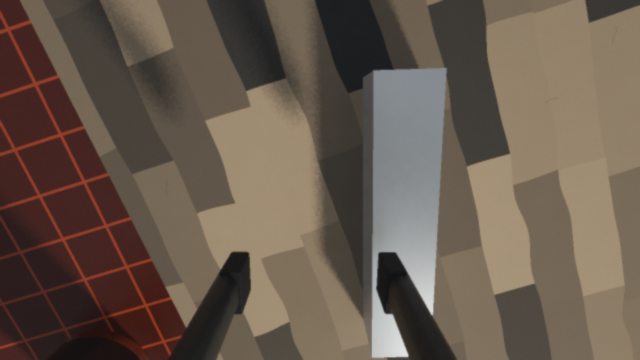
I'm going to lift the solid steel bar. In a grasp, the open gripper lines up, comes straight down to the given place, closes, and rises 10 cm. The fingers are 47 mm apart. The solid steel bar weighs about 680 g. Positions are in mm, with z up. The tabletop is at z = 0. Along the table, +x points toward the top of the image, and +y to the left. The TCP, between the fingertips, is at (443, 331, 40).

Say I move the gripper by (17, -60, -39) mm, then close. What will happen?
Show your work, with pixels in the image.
Open fingertips: (389, 196) and (485, 197)
Their height above the table: 2 mm
Way in: a finger hits the solid steel bar at (386, 230).
Answer: A finger hits the solid steel bar on the way in.
